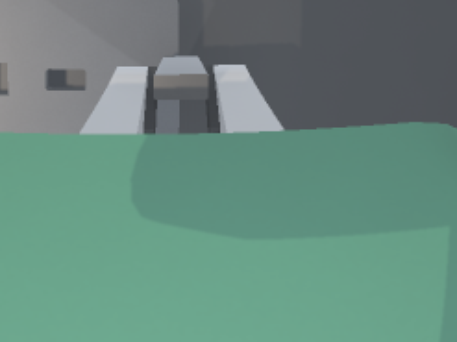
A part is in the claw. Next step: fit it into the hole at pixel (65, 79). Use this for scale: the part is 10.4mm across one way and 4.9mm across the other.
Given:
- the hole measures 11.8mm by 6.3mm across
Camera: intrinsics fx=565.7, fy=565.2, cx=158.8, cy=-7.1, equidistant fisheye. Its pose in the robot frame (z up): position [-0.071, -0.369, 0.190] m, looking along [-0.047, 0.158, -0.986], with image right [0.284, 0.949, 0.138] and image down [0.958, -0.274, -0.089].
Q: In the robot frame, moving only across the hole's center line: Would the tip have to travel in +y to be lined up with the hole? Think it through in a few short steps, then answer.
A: Move right ≈ -33.2 mm, along [0.29, 0.96, 0.00]
Move down in the image ≈ 4.4 mm, along [0.96, -0.29, 0.00]
y: -33.2 × 0.96 + 4.4 × -0.29 = -33.1 mm
Answer: no

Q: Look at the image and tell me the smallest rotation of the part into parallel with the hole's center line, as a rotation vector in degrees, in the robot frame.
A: [-10, 1, 0]

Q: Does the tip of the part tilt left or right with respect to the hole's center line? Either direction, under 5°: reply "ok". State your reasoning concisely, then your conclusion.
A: Tip at (180, 65)
50 mm back along its center line: (181, 83)
If it were straight, that would be at (223, 73)
The difference has a component of 42.0 px left
At about 4.82 px/mm, that's 42.0 / 4.82 = 8.7 mm
Its rear end leans asin(8.7 / 50) = 10° that way, so its tip points right
Answer: right

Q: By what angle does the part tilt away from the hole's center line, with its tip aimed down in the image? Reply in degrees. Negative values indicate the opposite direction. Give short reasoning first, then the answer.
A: Tip at (180, 65)
50 mm back along its center line: (181, 83)
If it were straight, that would be at (223, 73)
The difference has a component of 9.2 px down in the image
At about 4.91 px/mm, that's 9.2 / 4.91 = 1.9 mm
Its rear end leans asin(1.9 / 50) = 2° that way, so its tip points up in the image
Answer: -2

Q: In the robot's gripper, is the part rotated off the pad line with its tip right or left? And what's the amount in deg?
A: 0°

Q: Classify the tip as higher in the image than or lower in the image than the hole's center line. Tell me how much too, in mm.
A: higher, 4.4 mm

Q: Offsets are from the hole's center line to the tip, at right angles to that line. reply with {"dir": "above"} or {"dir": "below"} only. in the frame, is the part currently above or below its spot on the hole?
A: {"dir": "above"}
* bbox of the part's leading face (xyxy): [162, 56, 198, 73]
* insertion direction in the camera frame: [-0.14, 0.09, 0.99]
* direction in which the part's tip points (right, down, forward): [0.04, 0.05, 1.00]

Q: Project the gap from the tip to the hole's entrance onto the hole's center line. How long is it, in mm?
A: Hard to tell from nearly end-on: about 0 to 8 mm. A side view would help.
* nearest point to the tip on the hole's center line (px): (65, 80)
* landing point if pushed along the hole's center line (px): (179, 64)
